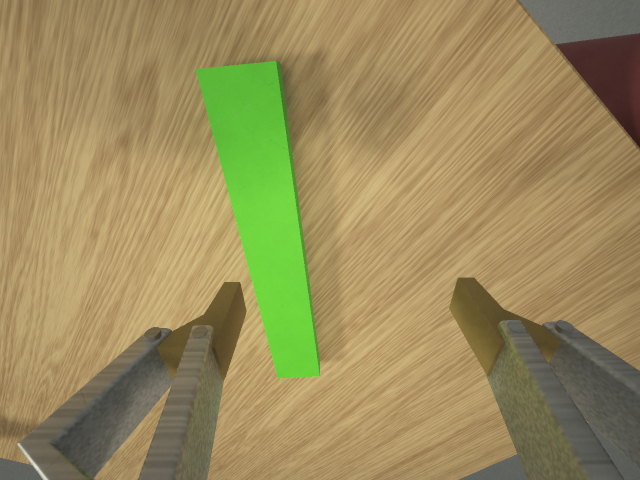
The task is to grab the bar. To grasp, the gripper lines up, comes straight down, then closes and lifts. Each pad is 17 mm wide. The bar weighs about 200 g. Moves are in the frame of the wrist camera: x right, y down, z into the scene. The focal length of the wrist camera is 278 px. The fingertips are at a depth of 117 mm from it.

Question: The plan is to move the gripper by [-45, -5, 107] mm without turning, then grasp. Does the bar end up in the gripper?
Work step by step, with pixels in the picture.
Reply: Open fingertips: [223, 263] and [332, 261]
Their height above the table: 8 mm
Way in: clear.
The fingers overlap it by 11 mm from their tips.
Width at the pads: 43 mm
Once gripped, the pads press on it head-on.
Weight: about 200 g
Center of mass: [278, 264], 1 mm horizontally from the middle of where it's gripped
The pads can hold that.
Answer: Yes

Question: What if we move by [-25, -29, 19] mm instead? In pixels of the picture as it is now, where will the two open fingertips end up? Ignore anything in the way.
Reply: [204, 229] and [383, 225]

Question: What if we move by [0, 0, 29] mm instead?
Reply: [258, 286] and [426, 283]

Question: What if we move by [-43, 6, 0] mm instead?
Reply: [141, 312] and [349, 309]

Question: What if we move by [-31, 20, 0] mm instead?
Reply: [170, 344] and [379, 341]
